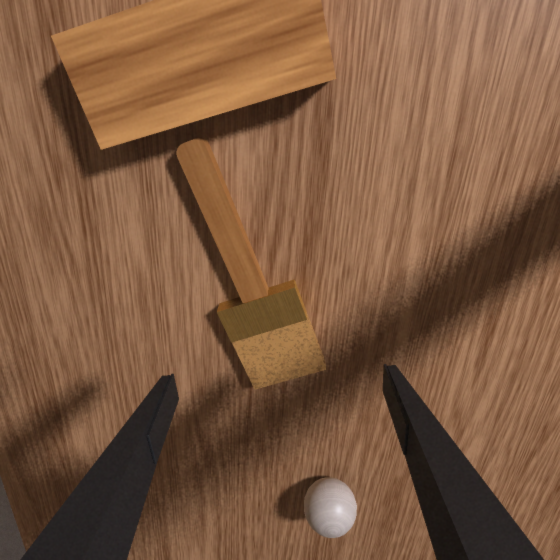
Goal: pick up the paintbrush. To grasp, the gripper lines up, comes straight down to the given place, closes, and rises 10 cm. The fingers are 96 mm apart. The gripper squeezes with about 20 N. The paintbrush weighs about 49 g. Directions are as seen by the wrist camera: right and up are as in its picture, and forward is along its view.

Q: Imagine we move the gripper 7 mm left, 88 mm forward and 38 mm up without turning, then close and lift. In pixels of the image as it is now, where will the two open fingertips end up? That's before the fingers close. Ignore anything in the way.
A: (198, 297) and (338, 290)

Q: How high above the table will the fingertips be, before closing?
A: 5 mm

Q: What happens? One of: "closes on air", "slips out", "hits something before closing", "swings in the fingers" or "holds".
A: holds
